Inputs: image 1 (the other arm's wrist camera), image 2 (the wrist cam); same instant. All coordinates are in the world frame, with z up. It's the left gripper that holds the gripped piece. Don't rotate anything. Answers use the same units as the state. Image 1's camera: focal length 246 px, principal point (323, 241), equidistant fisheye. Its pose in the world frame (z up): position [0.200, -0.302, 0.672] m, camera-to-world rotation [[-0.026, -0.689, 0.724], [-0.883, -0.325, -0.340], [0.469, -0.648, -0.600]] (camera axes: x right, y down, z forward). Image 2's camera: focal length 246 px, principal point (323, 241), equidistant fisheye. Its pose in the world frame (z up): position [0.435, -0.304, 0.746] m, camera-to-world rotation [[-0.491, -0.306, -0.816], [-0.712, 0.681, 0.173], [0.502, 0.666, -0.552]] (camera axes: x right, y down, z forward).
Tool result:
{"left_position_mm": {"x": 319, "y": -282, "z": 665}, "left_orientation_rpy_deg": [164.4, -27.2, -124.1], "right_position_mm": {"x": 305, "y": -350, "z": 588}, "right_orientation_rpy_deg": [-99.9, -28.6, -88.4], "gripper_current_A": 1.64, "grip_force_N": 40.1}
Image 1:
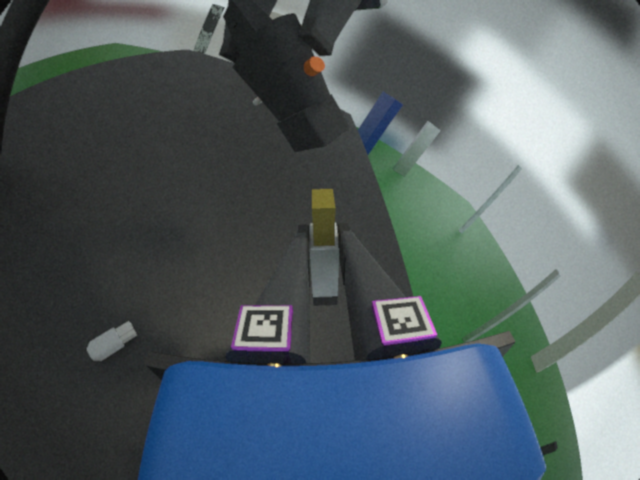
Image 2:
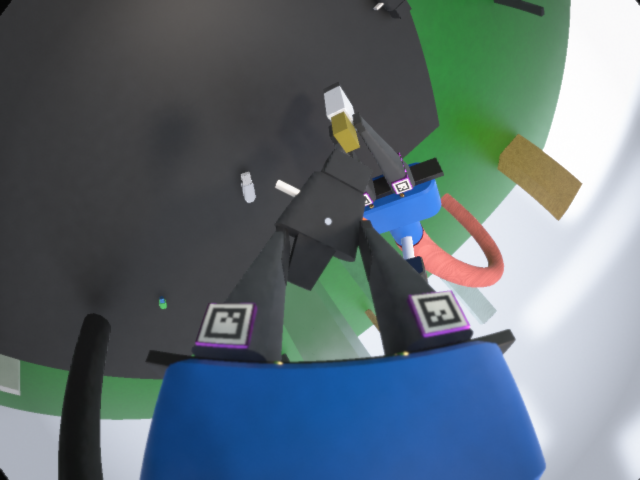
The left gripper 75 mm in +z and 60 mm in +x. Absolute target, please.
{"x": 379, "y": -282, "z": 740}
